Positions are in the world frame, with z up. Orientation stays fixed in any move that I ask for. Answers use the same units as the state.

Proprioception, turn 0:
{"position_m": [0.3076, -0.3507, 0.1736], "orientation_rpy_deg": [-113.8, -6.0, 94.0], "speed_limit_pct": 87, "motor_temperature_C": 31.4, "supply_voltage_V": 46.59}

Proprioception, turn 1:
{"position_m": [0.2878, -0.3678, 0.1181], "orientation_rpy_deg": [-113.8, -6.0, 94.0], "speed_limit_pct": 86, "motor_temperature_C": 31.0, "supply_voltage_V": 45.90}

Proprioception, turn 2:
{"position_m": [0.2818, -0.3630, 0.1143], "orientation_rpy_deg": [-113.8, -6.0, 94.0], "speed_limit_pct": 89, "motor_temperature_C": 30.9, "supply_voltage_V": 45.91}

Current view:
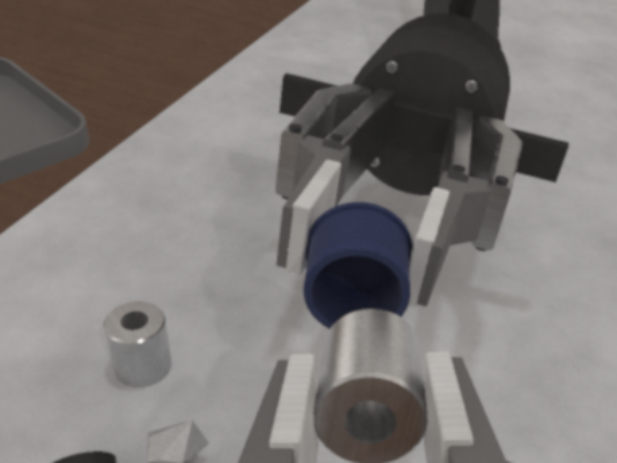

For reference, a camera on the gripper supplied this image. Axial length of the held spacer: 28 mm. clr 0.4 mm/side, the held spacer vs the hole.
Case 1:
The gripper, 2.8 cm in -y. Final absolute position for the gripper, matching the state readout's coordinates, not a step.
[0.2818, -0.3910, 0.1143]
